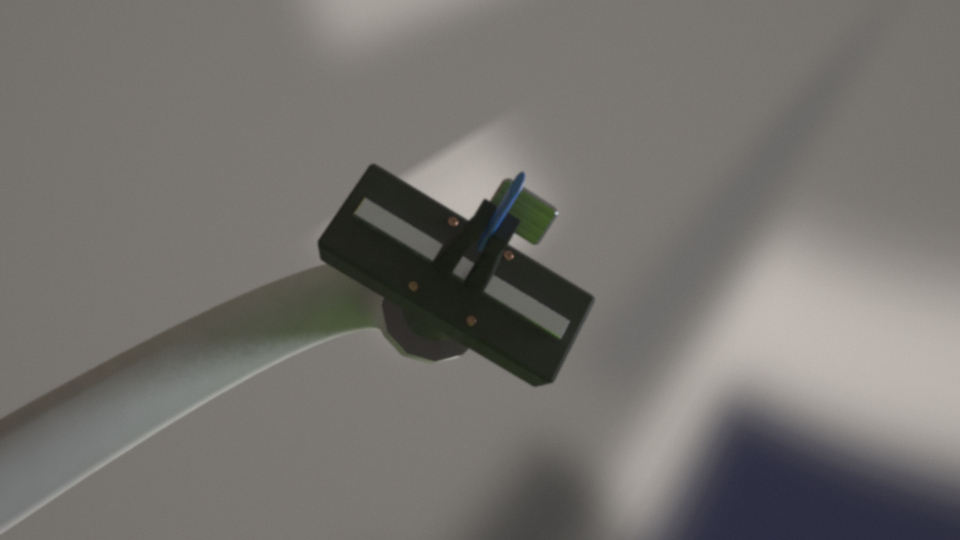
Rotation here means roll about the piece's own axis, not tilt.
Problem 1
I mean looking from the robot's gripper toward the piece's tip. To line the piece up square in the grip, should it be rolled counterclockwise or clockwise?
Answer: Counterclockwise
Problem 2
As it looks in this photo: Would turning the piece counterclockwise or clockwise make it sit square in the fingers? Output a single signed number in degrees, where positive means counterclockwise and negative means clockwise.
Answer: -5.7
